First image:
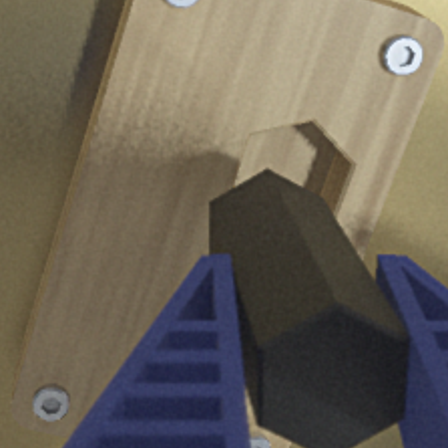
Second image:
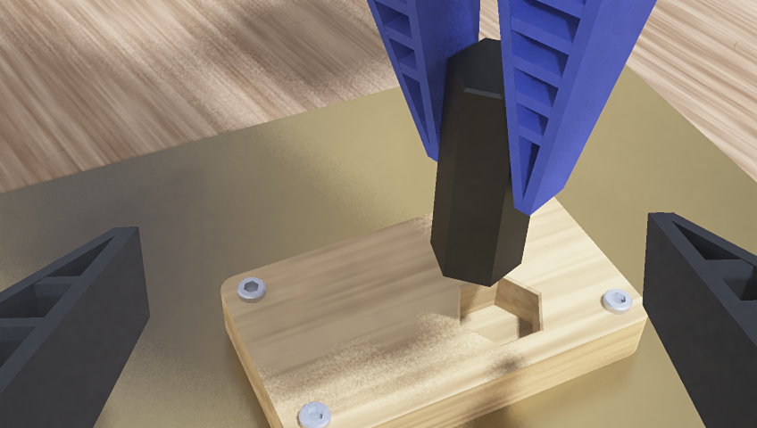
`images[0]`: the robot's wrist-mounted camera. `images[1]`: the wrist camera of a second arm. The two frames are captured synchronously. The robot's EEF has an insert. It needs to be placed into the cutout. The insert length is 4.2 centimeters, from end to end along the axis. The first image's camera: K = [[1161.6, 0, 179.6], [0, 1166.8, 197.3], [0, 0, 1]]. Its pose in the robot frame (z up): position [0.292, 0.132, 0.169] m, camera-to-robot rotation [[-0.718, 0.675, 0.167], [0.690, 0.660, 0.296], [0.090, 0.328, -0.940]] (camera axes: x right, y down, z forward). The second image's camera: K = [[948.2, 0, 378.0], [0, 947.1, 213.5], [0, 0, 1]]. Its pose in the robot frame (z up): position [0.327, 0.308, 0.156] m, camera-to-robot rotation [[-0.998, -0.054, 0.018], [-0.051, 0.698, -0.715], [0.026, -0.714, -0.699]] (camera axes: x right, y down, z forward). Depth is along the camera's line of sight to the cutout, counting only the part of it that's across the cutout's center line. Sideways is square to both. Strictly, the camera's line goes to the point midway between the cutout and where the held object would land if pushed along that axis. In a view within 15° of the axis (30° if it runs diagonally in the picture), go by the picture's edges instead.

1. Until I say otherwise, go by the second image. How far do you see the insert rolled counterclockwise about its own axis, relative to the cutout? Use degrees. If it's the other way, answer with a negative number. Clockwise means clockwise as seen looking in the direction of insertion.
18

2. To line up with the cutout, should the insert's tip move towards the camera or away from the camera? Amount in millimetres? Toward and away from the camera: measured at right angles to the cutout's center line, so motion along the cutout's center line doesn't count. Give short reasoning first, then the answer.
The second image: tip at [475, 254], cutout at [500, 307]
The first image: tip at [265, 229], cutout at [292, 180]
Let g be the gap along the axis, d the offset away from the second image's camera, and s the offset to the right in the second image
s ≈ -6.2 mm
In the second image it looks 8.7 mm out along the axis: 0.65 g + 0.76 d + 0.02 s = 8.7
In the first image it looks 3.9 mm out along the axis: 0.36 g - 0.93 d - 0.09 s = 3.9
Solving: g = 12.2 mm, d = 1.1 mm
Answer: Towards, 1.1 mm

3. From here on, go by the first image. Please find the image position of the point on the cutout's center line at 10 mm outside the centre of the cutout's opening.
[305, 203]

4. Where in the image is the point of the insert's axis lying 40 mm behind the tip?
[329, 374]

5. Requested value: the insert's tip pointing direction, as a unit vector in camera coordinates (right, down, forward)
[-0.09, -0.33, 0.94]

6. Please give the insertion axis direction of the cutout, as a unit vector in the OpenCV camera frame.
[-0.09, -0.33, 0.94]

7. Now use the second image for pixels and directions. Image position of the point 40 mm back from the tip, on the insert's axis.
[500, 78]

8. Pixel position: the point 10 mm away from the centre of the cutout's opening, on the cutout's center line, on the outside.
[506, 272]

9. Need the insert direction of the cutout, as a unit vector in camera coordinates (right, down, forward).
[-0.03, 0.71, 0.70]

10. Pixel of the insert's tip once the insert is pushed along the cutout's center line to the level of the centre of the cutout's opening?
[469, 297]

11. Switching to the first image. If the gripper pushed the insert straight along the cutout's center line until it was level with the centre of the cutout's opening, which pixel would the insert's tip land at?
[251, 198]

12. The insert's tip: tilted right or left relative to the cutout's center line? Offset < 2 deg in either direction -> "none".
none
